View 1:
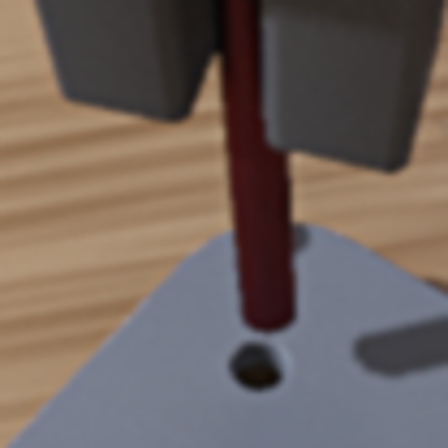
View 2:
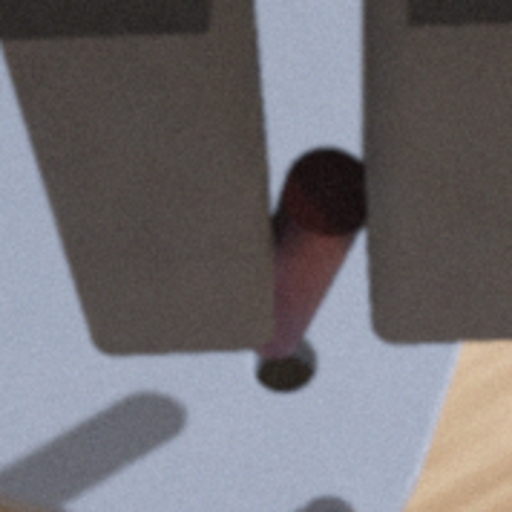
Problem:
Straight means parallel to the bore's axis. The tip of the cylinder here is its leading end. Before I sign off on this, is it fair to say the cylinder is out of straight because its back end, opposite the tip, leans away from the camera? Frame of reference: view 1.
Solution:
Yes
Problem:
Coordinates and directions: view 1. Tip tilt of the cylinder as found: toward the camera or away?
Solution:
As found, the tip is tilted 14° toward the camera.
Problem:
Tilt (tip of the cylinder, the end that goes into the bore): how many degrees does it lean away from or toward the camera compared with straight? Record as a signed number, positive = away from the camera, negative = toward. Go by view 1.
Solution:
-14°
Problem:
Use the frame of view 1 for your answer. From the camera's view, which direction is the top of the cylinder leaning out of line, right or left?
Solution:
Left
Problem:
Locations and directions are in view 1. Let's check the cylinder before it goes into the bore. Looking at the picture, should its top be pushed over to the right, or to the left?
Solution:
Right
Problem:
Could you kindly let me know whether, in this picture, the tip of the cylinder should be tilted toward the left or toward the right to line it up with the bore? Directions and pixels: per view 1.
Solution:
The tip should be tilted toward the left.
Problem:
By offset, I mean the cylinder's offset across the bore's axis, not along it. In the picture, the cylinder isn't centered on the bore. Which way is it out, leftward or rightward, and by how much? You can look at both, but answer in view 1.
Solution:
Rightward, 0.7 mm
